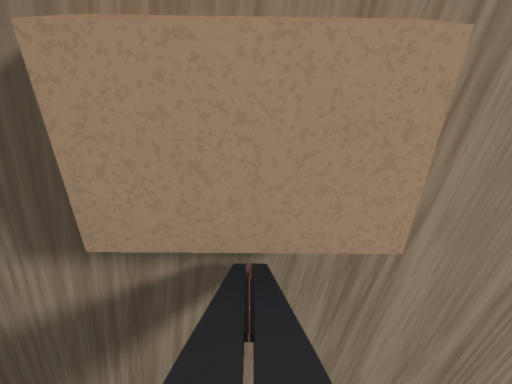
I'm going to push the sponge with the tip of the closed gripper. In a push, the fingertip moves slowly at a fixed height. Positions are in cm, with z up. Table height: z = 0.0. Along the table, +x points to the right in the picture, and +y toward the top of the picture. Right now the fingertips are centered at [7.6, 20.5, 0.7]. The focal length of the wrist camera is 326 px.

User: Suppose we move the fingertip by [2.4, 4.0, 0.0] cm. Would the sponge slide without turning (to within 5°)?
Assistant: No.
